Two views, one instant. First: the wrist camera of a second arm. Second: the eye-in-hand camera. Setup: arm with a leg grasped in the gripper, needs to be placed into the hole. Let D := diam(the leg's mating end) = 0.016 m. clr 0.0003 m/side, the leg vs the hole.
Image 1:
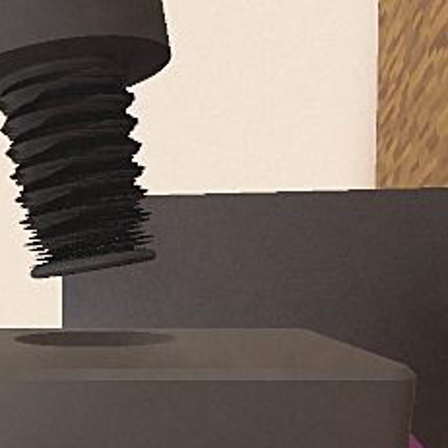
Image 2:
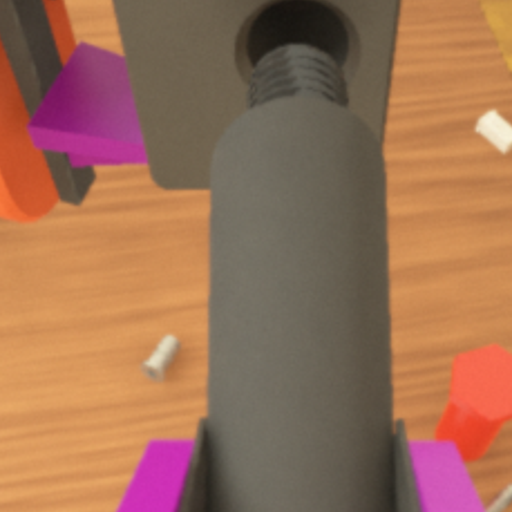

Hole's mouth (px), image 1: x=96, y=338
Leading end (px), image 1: x=94, y=269
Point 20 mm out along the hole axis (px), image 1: x=93, y=164
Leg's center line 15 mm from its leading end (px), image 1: x=71, y=136
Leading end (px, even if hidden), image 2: x=297, y=92
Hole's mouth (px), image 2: x=297, y=55
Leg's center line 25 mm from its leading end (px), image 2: x=298, y=196
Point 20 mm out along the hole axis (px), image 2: x=297, y=150
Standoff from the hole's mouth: 8.2 mm
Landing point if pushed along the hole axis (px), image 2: x=297, y=55
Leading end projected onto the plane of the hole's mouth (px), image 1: x=95, y=338
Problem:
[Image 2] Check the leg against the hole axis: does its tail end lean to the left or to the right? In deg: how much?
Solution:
0°
